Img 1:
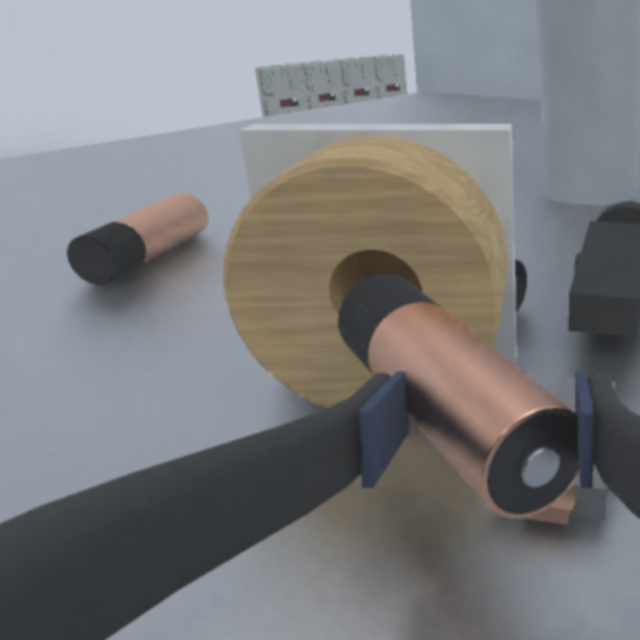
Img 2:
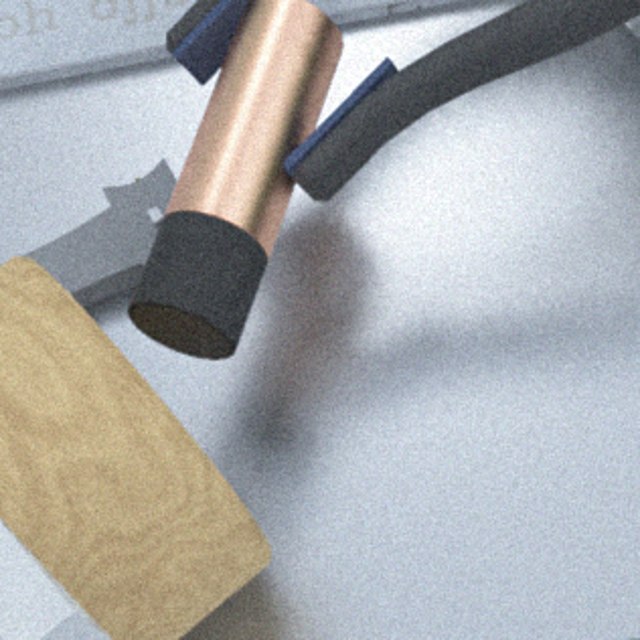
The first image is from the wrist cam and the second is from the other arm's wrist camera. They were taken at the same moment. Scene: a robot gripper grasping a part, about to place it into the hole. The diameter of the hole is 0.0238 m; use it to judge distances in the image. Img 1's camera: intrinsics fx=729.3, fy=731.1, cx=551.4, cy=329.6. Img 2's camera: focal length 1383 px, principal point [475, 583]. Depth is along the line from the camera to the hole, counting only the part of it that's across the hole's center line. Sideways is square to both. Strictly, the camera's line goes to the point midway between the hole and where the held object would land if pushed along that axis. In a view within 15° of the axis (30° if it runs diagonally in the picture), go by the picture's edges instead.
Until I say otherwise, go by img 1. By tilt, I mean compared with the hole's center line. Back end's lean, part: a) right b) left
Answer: a

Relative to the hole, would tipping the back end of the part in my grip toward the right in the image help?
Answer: No

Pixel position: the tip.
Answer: [380, 315]

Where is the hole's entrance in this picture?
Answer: [376, 294]

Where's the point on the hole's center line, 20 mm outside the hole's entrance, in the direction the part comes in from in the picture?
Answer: [357, 326]

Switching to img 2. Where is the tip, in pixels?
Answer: [181, 333]

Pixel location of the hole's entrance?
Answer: [137, 392]

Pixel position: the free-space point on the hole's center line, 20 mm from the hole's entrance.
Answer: [222, 326]

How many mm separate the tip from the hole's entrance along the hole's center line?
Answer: 13.5 mm

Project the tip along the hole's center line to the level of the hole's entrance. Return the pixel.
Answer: [124, 377]

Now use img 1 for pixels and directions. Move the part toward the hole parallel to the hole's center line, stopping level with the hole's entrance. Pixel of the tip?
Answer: [392, 294]
